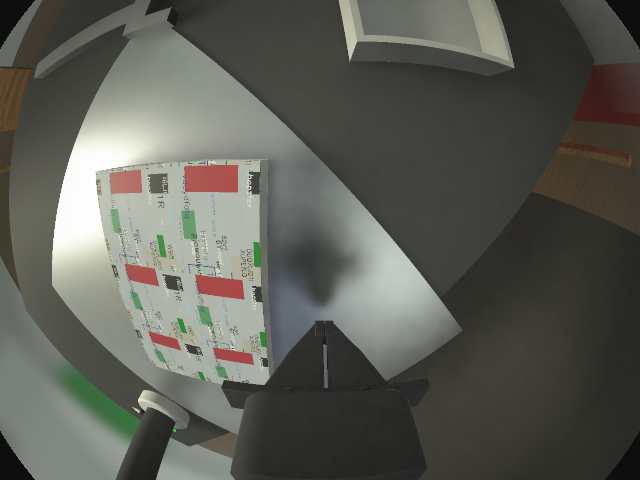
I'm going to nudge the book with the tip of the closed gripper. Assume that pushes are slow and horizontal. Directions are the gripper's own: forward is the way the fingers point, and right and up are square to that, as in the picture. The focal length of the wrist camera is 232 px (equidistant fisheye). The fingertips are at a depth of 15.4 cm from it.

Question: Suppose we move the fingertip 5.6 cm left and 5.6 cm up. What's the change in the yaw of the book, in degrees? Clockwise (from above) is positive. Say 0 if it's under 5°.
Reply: -16

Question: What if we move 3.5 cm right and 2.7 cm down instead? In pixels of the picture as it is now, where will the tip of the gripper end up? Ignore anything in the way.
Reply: (368, 349)

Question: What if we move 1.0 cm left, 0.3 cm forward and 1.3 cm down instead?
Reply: (310, 335)

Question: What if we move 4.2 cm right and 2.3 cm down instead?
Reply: (377, 345)

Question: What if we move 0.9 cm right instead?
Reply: (336, 325)

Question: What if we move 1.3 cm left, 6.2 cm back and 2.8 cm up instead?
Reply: (298, 373)

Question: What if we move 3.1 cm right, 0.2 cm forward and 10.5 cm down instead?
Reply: (351, 396)

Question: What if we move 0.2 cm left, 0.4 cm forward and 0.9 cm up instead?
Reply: (321, 312)
